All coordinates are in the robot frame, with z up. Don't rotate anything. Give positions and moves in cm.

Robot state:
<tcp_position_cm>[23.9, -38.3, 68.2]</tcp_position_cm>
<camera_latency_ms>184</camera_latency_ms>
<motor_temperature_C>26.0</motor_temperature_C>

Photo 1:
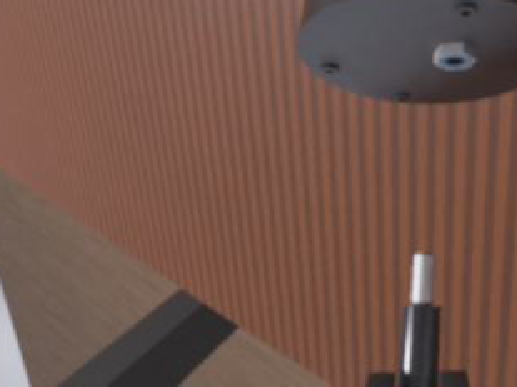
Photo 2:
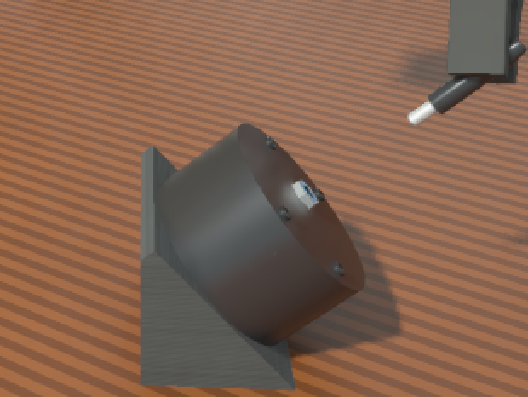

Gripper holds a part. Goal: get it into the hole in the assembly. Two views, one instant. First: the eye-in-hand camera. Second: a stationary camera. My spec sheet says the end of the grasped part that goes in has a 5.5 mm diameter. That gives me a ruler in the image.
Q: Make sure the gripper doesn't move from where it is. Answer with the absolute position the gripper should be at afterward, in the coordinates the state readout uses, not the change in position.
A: [23.9, -38.3, 68.2]
